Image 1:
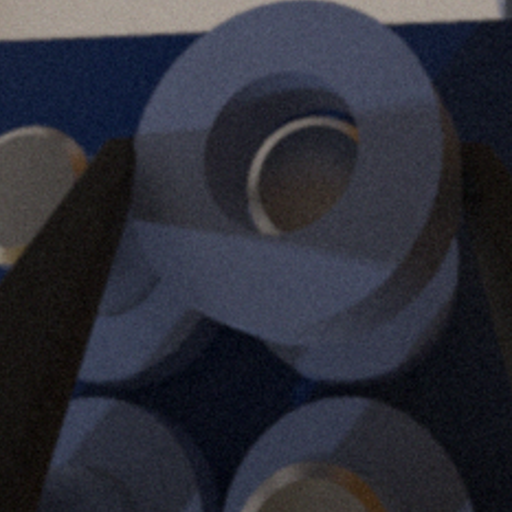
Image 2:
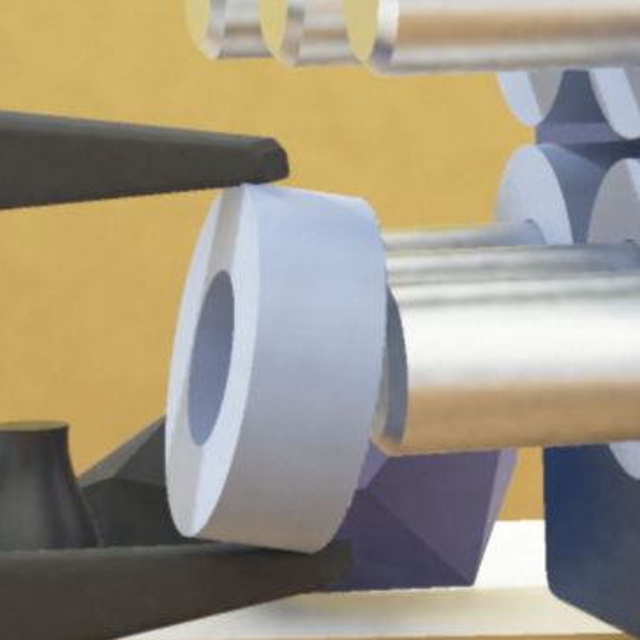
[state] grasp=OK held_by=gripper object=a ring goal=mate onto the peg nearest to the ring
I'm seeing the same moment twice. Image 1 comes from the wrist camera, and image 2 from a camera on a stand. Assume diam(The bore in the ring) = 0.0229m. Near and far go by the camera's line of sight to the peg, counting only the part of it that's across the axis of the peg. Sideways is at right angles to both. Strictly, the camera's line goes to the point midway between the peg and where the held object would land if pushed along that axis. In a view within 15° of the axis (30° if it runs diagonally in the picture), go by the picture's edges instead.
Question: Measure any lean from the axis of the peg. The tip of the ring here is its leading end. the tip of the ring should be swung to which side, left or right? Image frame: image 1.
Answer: left
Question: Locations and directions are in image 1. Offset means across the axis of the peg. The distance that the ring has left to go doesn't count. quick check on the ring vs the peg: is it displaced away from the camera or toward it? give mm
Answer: toward the camera, 1.3 mm
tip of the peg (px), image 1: [314, 181]
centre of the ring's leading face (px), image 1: [315, 181]
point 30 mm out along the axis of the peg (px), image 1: [287, 116]
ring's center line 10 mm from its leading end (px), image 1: [294, 162]
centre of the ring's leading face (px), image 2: [335, 375]
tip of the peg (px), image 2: [370, 369]
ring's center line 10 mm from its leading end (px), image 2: [260, 365]
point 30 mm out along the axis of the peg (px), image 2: [141, 382]
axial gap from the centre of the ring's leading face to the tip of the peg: 0.0044 m
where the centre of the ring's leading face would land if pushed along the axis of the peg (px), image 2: [368, 373]
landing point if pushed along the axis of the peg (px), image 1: [318, 189]
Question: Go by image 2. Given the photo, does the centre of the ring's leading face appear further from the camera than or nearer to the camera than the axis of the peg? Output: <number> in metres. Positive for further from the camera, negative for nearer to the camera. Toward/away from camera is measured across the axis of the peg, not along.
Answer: 0.0012
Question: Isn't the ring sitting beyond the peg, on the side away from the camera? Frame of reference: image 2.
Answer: Yes
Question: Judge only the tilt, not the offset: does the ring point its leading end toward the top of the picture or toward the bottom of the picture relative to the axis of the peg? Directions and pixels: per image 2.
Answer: down
